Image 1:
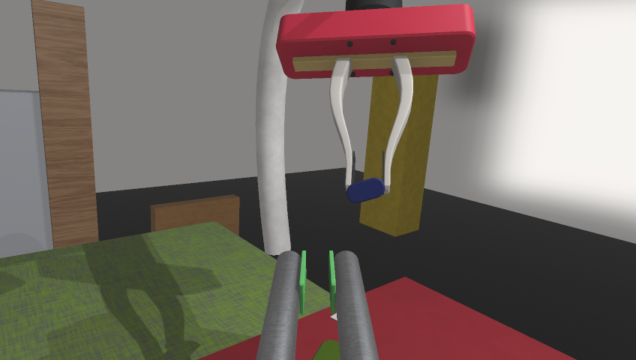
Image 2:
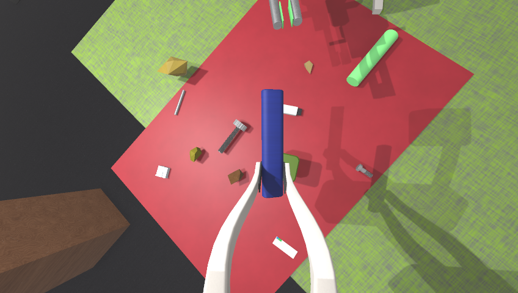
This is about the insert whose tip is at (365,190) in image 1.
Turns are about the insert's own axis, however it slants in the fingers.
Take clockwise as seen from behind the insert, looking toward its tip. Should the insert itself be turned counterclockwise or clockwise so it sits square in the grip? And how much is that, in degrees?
17° counterclockwise
